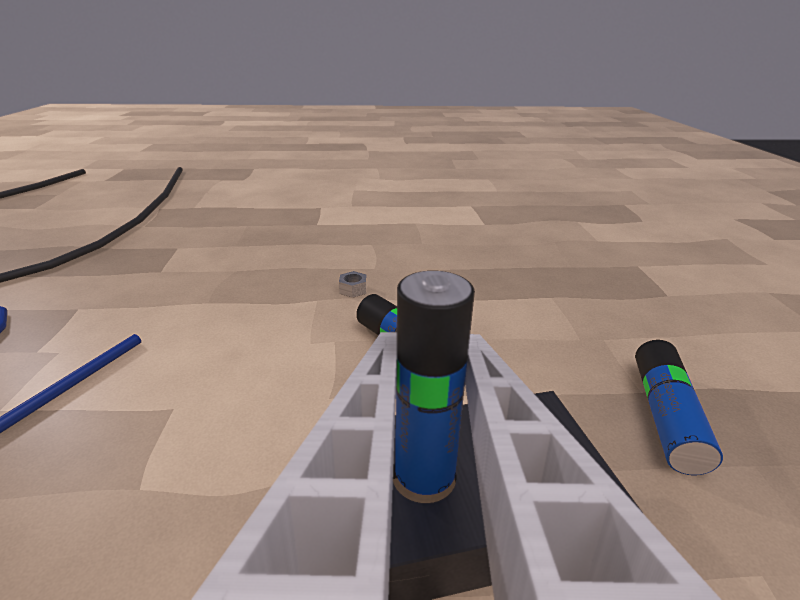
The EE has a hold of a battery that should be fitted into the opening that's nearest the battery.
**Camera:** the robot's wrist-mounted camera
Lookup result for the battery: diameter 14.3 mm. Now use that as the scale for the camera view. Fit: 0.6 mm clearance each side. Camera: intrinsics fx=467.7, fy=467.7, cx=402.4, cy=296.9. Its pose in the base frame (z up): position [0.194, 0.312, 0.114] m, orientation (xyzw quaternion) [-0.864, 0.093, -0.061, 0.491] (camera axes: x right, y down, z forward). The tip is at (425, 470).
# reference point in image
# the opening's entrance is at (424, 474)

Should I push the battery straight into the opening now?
Yes. It's lined up and straight, so slide it straight in.
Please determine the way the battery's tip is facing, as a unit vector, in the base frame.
[0.00, 0.00, -1.00]
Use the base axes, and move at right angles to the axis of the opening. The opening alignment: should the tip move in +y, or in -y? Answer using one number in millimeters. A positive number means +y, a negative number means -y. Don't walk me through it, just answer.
-0.3
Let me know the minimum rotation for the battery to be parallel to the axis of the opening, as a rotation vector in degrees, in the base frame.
[0, 0, 0]
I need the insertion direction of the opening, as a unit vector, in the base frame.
[0.00, 0.00, -1.00]
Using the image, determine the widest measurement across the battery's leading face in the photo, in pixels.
60 px
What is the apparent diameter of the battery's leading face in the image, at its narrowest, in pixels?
49 px
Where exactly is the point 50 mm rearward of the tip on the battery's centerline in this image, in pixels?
(435, 286)
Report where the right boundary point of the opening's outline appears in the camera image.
(456, 477)
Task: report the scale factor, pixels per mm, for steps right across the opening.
4.2
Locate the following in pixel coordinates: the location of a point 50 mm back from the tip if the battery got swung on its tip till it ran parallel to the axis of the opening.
(435, 287)
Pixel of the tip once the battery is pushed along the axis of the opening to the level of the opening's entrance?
(425, 473)
